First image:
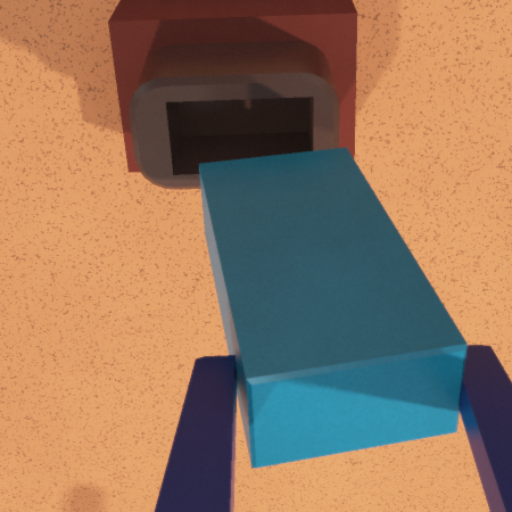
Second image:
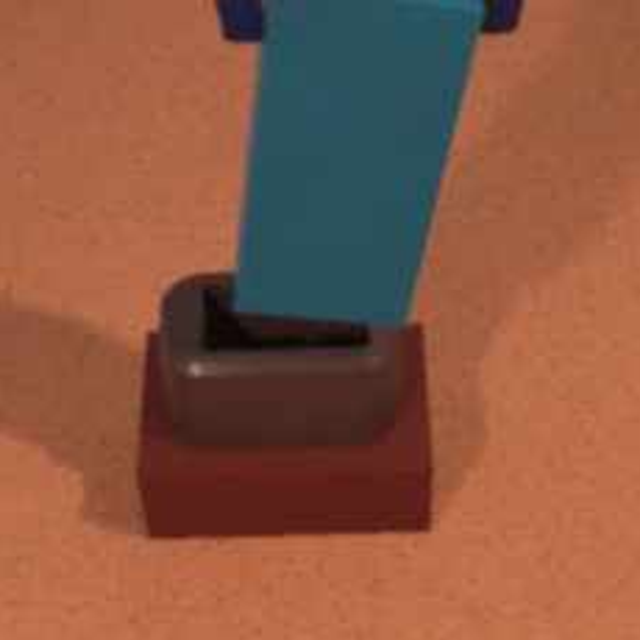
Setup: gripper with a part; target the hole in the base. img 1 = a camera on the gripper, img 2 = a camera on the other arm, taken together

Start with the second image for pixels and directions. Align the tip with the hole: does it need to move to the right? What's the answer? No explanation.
no

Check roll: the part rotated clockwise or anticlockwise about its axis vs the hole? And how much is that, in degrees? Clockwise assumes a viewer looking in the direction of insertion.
0 degrees

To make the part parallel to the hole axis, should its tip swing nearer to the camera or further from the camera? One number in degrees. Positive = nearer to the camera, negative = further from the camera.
+1

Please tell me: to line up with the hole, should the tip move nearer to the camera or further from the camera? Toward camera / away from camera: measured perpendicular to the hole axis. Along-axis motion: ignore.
further

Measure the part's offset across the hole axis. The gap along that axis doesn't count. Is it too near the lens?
Yes

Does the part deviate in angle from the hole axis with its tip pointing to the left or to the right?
left

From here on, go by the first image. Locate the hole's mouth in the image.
x=241, y=136

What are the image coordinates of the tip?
x=274, y=189

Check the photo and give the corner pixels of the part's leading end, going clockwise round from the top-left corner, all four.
x=201, y=164, x=342, y=148, x=342, y=212, x=207, y=229

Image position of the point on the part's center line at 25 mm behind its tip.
x=295, y=243

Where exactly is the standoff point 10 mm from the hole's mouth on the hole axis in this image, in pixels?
x=241, y=153

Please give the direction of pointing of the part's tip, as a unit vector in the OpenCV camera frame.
[-0.20, -0.46, 0.87]

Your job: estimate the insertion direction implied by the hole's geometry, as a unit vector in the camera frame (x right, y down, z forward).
[-0.03, -0.47, 0.88]

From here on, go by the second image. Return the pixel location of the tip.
x=319, y=288

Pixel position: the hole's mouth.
x=285, y=315

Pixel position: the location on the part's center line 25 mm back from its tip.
x=335, y=196

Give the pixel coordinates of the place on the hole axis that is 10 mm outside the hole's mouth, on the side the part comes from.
x=283, y=282

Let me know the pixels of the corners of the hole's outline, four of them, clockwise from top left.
x=203, y=285, x=367, y=280, x=370, y=346, x=201, y=351

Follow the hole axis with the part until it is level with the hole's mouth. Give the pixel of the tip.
x=321, y=339

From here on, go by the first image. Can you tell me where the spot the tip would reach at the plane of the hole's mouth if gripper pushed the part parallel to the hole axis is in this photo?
x=273, y=162

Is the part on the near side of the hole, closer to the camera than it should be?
No

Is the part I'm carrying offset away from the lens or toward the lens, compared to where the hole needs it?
It's offset away from the lens.
